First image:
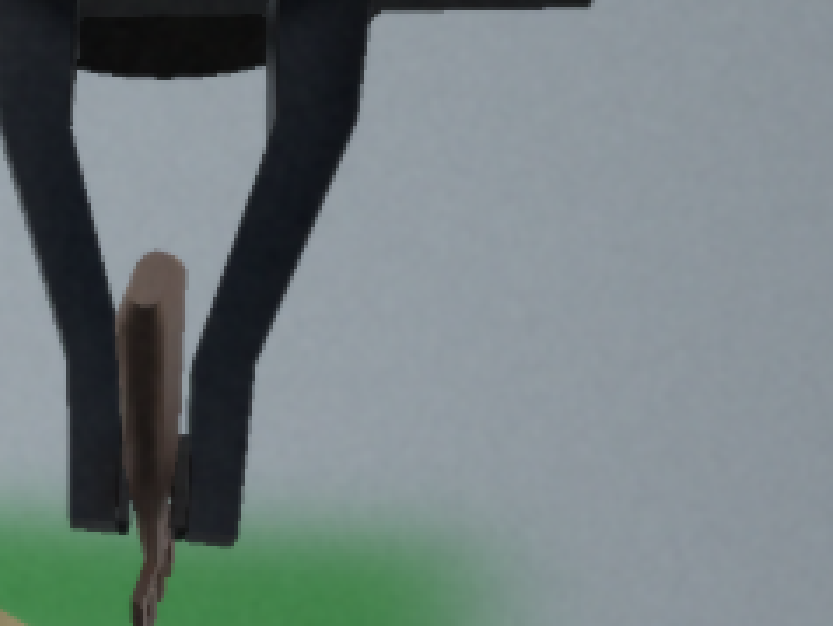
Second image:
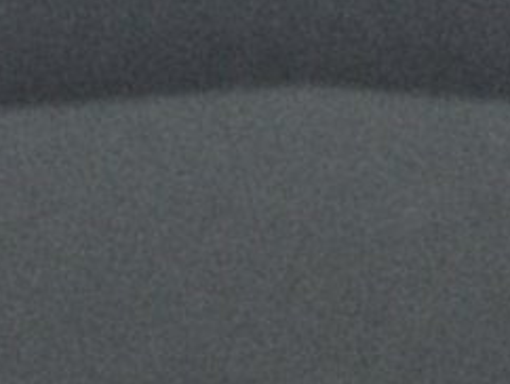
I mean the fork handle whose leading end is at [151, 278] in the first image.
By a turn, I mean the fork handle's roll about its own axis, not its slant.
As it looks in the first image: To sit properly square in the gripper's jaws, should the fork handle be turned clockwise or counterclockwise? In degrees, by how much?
counterclockwise, 15.3 degrees

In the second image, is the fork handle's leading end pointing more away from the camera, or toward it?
away

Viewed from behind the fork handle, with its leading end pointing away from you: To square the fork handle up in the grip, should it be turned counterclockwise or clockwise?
clockwise

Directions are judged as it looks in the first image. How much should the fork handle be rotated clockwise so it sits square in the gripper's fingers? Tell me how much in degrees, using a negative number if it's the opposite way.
-15.3
